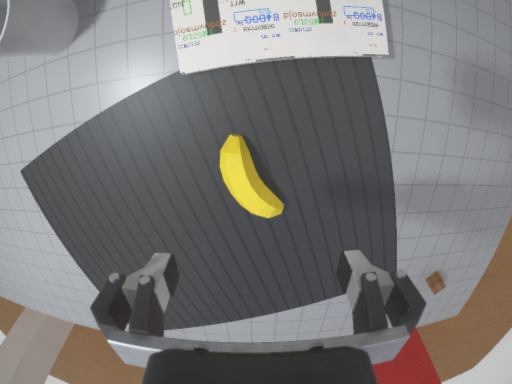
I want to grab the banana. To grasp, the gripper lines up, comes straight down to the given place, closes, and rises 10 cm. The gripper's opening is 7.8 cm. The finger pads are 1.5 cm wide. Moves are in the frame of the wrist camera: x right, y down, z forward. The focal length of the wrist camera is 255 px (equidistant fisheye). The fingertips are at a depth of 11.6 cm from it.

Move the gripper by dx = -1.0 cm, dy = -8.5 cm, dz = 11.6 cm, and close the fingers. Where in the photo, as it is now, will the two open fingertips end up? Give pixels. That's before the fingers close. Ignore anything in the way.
(204, 139) and (287, 137)

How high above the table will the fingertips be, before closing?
1.4 cm

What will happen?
It slips out as the fingers close.
